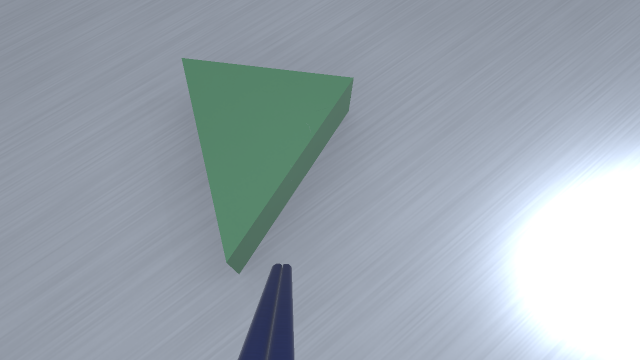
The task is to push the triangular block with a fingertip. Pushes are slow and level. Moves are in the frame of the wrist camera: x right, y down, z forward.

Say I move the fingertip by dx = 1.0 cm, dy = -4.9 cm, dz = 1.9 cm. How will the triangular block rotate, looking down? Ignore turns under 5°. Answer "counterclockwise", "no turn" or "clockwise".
counterclockwise

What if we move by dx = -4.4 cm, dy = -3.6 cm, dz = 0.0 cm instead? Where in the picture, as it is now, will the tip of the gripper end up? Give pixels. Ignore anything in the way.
(141, 153)

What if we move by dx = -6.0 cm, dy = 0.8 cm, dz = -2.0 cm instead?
(46, 317)
